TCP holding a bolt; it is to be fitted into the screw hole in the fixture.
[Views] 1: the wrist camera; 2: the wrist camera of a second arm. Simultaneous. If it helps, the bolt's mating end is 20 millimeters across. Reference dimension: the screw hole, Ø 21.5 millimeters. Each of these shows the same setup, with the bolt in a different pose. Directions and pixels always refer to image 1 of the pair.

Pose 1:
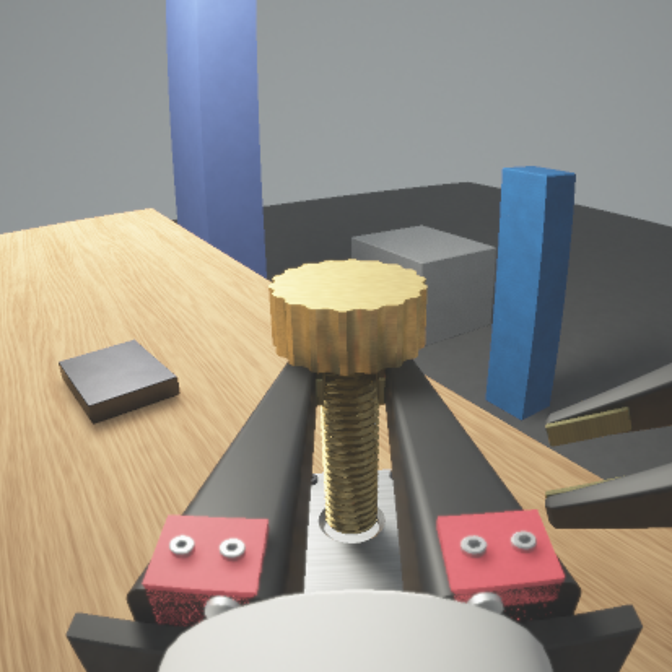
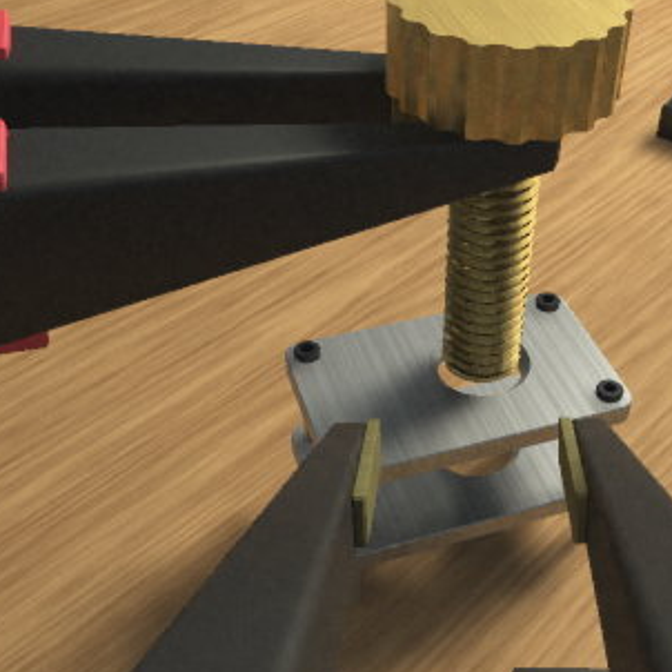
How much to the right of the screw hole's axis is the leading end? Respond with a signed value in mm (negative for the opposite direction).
0.0

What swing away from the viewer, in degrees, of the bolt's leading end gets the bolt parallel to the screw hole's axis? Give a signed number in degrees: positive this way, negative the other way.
0

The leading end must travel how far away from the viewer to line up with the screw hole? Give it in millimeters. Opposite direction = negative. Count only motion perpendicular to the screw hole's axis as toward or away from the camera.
0.0

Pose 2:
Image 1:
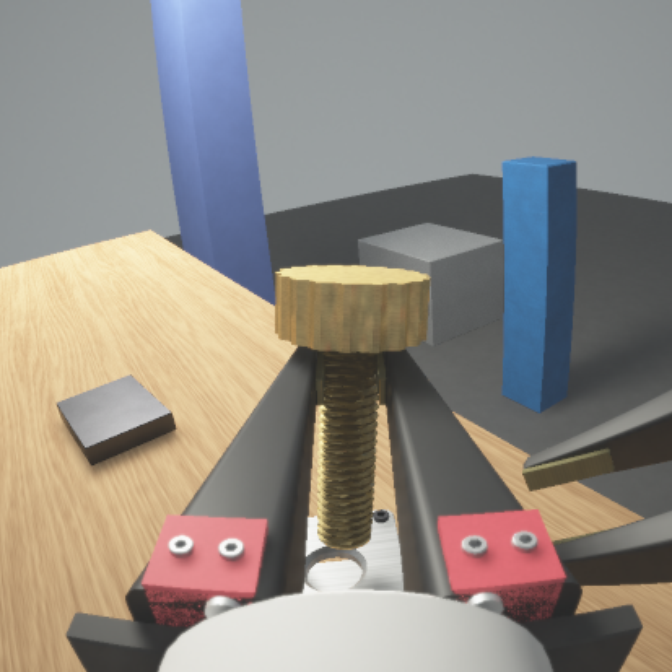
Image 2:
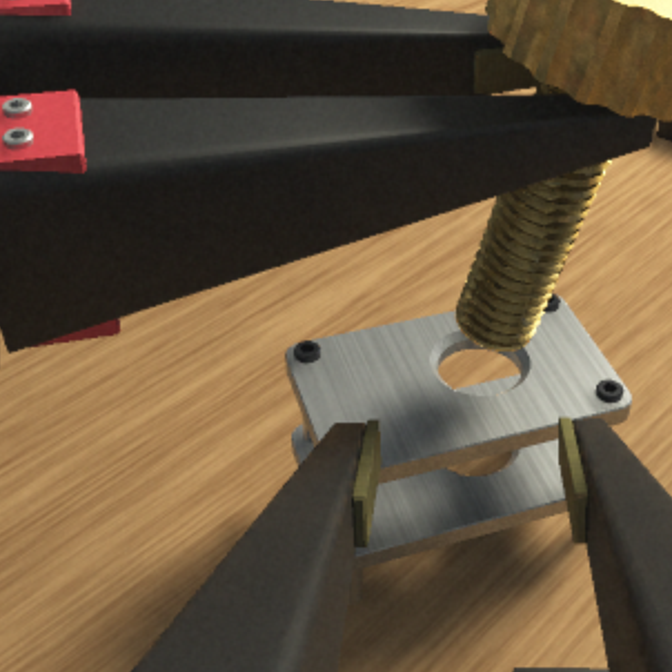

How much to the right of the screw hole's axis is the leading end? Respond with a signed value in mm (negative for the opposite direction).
5.7

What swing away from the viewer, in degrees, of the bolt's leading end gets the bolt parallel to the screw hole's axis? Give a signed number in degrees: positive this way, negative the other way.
10
